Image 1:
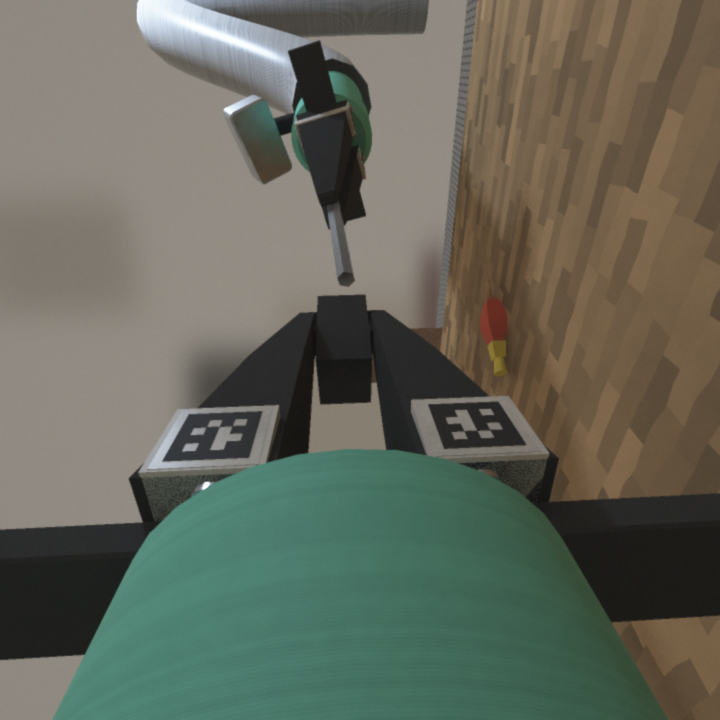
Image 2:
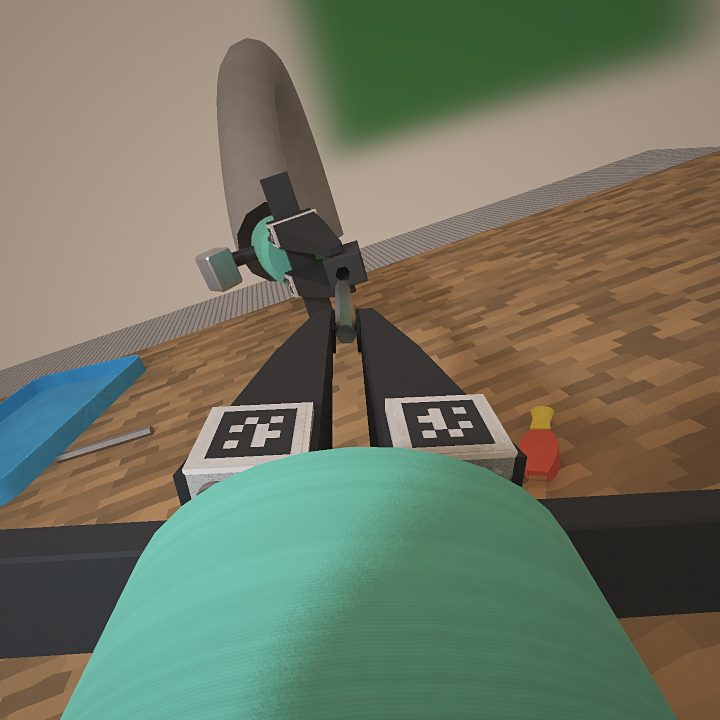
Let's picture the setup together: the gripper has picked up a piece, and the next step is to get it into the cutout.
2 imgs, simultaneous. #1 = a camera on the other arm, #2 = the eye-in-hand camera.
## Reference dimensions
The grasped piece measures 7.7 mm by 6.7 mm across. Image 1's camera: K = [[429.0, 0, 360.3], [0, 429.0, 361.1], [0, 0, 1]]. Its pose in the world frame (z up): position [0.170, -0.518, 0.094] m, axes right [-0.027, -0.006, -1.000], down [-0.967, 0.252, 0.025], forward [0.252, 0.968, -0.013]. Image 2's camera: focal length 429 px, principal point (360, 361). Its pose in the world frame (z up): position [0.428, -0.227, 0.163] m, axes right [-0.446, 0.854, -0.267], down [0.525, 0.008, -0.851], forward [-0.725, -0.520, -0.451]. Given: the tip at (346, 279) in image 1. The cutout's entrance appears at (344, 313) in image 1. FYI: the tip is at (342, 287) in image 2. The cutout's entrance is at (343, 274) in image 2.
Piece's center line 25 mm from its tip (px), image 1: (341, 250)
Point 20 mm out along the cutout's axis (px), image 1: (343, 283)
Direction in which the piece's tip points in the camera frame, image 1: [0.12, 0.67, -0.73]
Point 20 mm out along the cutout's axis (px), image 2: (343, 283)
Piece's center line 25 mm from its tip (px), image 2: (343, 297)
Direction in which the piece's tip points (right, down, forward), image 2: [-0.06, -0.37, 0.93]
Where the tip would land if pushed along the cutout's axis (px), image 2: (342, 276)
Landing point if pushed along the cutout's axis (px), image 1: (347, 310)
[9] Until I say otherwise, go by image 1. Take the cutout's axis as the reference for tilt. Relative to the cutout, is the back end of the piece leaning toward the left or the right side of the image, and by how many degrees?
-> Toward the left side, 4 degrees
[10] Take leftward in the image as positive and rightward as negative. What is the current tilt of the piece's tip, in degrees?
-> -4°
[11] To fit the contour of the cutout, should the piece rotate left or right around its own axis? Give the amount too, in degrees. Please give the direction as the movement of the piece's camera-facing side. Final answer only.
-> 15 degrees right
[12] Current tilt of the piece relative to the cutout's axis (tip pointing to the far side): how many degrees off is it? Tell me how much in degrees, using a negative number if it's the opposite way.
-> -2
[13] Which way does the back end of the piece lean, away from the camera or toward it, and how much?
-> Away from the camera, 2 degrees.
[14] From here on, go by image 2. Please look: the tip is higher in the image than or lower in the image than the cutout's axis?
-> Lower
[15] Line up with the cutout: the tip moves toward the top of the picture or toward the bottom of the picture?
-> Up
